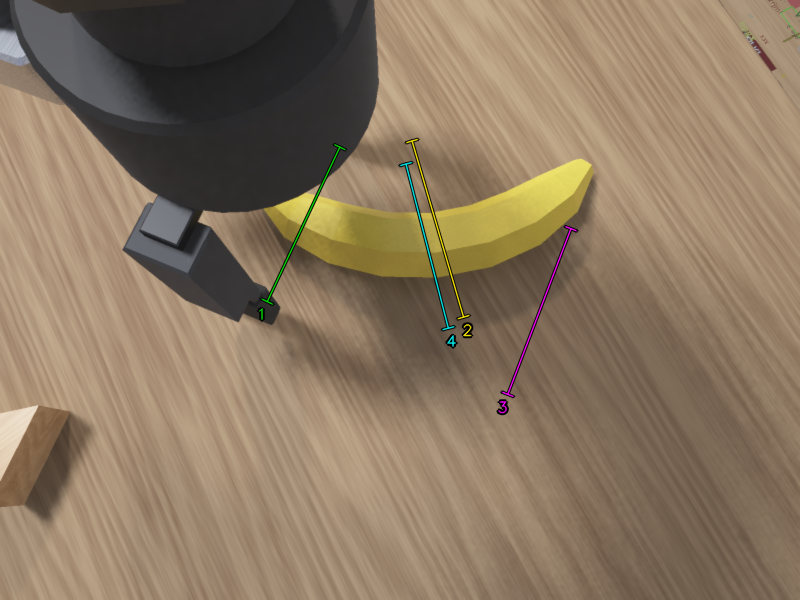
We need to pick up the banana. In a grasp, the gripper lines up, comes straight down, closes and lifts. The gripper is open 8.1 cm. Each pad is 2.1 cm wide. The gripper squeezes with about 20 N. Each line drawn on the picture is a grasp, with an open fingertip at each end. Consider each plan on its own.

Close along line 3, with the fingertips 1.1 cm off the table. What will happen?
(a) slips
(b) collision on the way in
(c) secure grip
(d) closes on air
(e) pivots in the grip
b

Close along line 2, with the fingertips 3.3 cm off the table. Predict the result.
The fingers miss it, and close on air.

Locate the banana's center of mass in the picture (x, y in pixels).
(432, 228)
